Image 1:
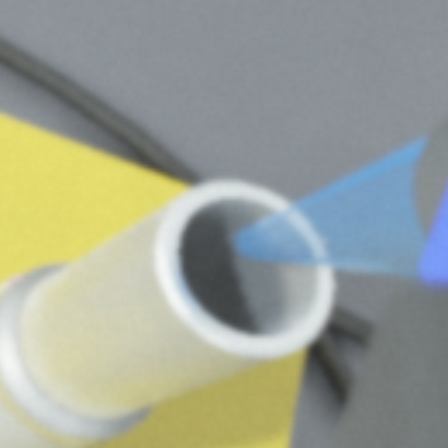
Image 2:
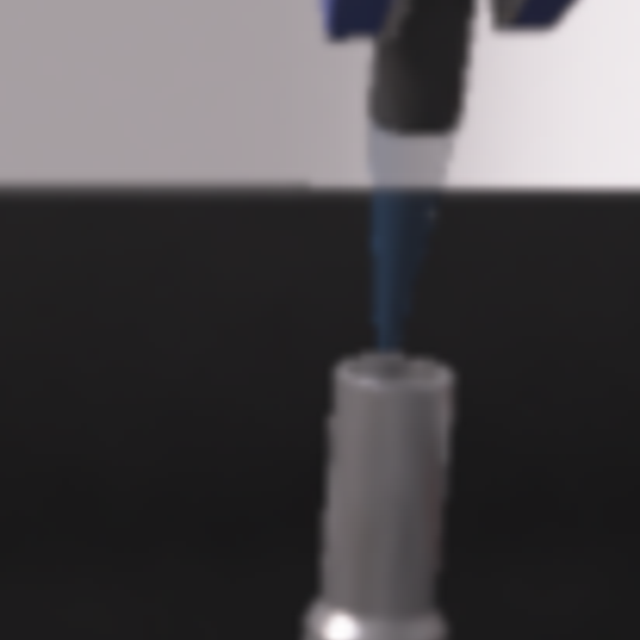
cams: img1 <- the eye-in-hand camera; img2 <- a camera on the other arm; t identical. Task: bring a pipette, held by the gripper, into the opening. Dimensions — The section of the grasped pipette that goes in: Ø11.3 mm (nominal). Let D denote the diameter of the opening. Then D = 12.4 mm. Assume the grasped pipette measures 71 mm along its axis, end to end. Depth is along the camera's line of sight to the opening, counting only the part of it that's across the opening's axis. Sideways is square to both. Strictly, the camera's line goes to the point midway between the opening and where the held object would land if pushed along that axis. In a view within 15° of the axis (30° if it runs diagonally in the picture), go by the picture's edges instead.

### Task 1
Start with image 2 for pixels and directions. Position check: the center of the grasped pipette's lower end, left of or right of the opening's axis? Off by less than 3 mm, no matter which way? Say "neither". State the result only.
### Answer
neither
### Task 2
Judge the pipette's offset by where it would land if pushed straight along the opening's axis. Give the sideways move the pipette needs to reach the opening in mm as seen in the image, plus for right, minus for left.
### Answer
+1.3 mm
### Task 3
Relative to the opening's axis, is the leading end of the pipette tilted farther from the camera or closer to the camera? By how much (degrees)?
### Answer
farther, 9.7 degrees
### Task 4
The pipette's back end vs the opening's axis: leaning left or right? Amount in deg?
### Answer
right, 2.3 degrees
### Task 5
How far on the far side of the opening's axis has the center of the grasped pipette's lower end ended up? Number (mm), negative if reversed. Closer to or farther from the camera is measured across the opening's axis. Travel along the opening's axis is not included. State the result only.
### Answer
0.9
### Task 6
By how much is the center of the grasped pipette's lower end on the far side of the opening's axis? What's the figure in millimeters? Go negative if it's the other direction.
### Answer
0.9
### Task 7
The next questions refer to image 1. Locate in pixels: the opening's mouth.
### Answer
(247, 265)
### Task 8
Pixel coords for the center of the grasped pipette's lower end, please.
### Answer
(248, 243)
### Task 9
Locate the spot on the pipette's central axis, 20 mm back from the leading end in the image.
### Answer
(391, 219)
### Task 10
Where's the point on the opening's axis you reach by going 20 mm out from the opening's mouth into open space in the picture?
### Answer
(382, 199)
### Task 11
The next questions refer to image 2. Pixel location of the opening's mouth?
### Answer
(395, 371)
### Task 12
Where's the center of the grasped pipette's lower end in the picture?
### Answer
(387, 351)
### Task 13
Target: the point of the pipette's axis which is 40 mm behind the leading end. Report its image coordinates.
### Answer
(421, 57)
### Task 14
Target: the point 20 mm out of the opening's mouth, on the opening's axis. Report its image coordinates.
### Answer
(406, 221)
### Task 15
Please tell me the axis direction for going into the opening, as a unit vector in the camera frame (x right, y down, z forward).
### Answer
[-0.04, 0.94, 0.34]
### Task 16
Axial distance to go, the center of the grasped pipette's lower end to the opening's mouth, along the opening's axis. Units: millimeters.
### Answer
2.5 mm
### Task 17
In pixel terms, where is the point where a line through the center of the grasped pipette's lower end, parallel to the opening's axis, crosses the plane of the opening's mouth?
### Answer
(385, 368)
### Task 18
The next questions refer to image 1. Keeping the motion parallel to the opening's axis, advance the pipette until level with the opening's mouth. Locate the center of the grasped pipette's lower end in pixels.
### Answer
(234, 251)
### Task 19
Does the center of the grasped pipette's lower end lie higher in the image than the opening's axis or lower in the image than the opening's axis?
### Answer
higher
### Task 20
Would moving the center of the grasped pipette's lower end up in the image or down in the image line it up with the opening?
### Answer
down
